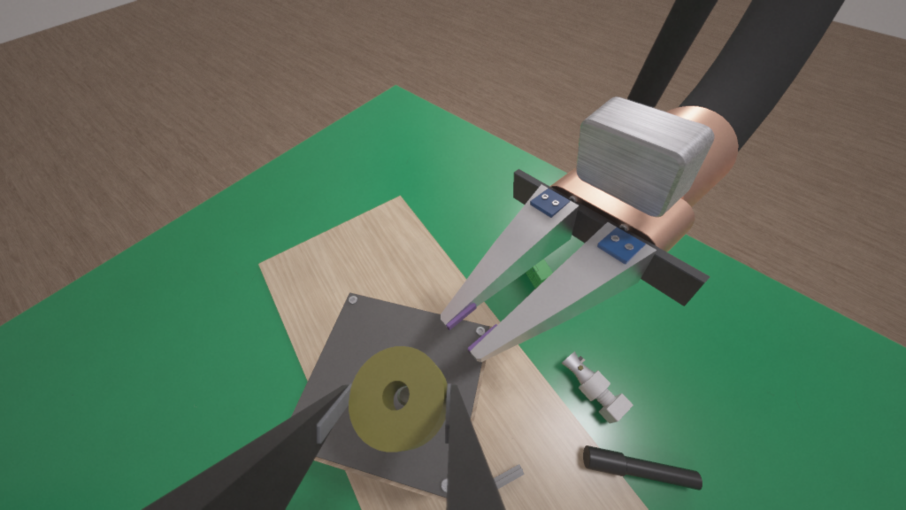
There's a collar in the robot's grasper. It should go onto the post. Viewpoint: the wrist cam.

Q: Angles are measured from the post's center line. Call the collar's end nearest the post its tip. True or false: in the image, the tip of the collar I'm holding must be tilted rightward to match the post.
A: False

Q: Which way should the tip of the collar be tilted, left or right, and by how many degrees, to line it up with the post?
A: Left, 6.7 degrees

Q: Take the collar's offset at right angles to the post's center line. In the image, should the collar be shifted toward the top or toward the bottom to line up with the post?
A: Toward the top

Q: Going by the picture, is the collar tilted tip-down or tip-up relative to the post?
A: tip-up

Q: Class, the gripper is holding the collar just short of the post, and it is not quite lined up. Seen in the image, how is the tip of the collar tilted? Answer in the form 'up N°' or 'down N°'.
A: up 2.9°
